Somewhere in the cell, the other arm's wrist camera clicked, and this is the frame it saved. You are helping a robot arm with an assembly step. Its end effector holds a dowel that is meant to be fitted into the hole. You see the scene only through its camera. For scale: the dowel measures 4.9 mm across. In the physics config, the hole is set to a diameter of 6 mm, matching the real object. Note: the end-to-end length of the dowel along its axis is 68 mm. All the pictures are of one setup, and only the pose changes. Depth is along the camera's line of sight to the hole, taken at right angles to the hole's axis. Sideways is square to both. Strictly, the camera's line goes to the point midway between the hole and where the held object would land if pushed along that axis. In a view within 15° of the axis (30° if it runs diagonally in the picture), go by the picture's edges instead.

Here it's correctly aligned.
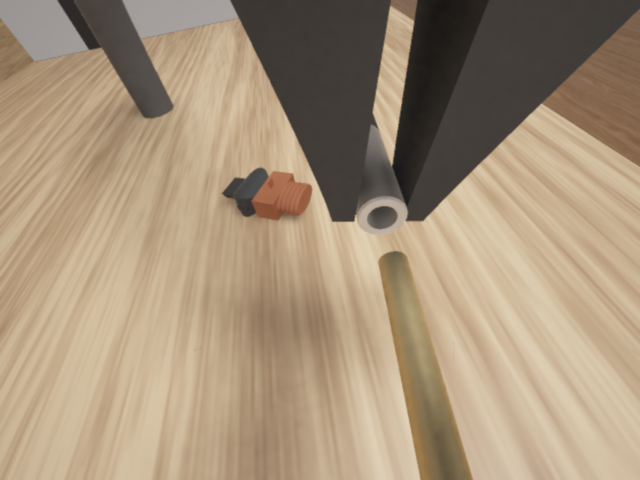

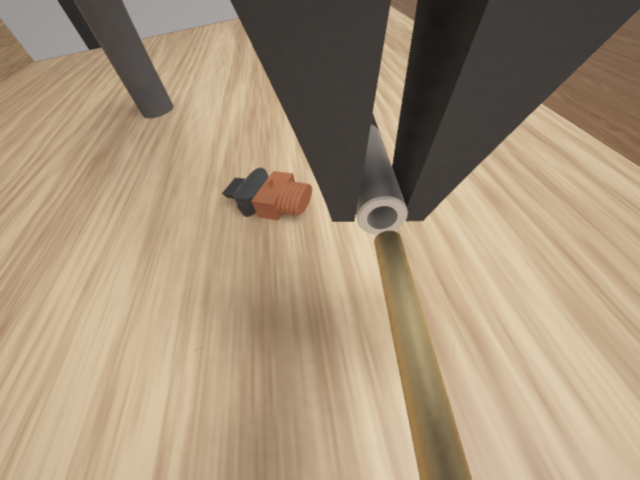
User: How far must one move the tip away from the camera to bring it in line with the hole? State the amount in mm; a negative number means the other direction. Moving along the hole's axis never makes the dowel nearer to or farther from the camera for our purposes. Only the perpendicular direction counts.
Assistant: 0
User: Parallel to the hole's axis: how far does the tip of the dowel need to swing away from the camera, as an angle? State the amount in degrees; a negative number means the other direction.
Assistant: 0
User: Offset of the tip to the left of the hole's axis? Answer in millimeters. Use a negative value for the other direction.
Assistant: 0
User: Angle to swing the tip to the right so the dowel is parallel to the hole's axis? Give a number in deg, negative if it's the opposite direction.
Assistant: 0
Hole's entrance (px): (382, 218)
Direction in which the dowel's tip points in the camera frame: [0.01, -0.69, 0.72]

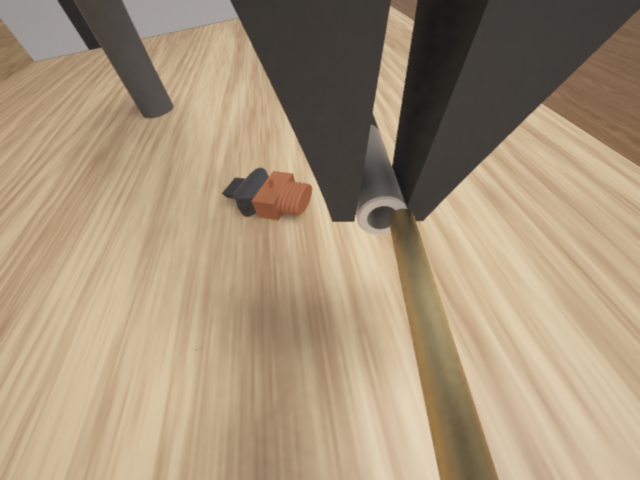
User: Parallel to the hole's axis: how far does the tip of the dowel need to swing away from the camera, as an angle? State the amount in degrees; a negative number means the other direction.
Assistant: -5
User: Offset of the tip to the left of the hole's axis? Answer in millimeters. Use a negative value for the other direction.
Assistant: -3
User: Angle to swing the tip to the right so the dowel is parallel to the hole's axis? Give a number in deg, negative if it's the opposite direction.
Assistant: -2
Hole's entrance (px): (382, 218)
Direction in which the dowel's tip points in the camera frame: [0.07, -0.63, 0.77]

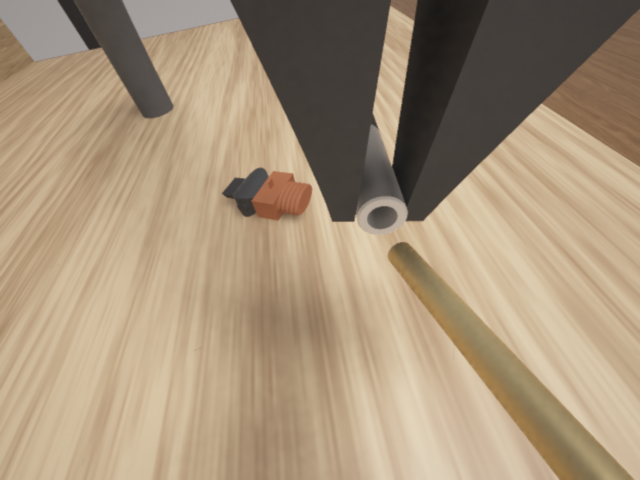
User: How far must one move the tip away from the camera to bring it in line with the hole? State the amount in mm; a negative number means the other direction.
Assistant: -4
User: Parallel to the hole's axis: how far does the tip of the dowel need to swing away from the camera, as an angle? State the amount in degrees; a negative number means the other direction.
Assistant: -6
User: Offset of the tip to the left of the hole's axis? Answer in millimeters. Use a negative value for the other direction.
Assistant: -1
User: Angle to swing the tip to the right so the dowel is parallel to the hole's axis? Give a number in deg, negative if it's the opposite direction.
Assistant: 18
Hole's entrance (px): (382, 218)
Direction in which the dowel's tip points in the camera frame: [-0.24, -0.51, 0.83]
